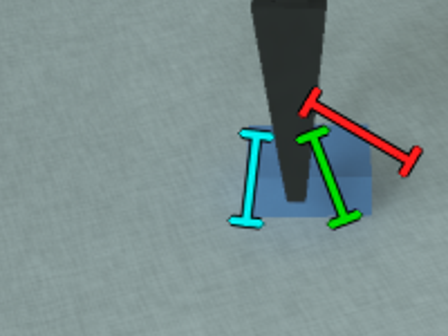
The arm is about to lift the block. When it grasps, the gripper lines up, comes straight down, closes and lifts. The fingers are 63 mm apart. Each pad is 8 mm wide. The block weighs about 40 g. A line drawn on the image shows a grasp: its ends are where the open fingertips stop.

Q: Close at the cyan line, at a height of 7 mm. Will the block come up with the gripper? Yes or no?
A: Yes
